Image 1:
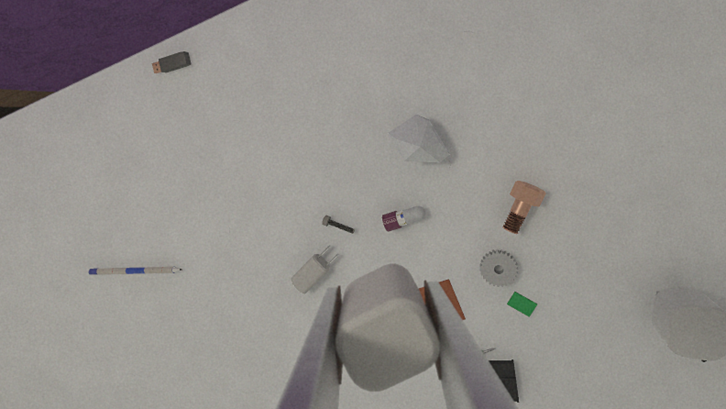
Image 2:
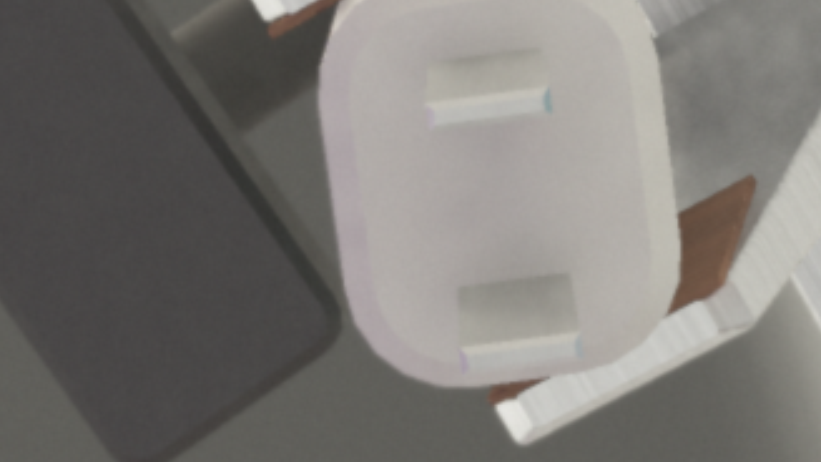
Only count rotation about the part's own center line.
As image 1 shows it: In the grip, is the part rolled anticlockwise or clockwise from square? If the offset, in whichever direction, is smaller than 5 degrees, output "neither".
anticlockwise
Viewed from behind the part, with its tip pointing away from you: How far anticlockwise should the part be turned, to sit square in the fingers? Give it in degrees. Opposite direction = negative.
-23
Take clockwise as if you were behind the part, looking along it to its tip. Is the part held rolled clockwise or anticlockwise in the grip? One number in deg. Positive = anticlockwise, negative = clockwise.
+23
